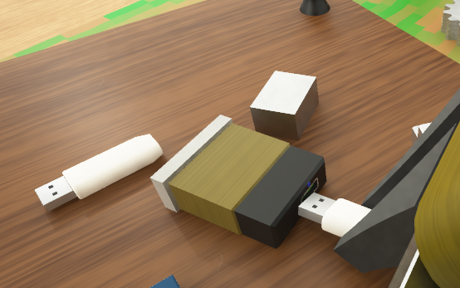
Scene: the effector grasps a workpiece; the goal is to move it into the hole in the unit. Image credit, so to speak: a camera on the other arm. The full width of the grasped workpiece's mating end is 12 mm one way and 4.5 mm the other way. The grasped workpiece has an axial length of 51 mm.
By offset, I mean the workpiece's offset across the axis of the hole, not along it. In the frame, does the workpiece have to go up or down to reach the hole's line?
It has to go up in the frame.
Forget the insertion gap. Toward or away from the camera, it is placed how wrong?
Too much toward the camera
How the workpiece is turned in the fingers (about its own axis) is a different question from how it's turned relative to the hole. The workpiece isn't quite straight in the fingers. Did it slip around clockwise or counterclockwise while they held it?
It slipped around clockwise, 18 degrees.
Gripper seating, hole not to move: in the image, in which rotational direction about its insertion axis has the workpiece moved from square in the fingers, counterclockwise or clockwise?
Clockwise
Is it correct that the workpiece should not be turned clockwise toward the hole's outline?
Yes
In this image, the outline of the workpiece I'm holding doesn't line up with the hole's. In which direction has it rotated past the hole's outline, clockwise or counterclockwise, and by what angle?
Clockwise, 18°.
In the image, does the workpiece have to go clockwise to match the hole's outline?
No.
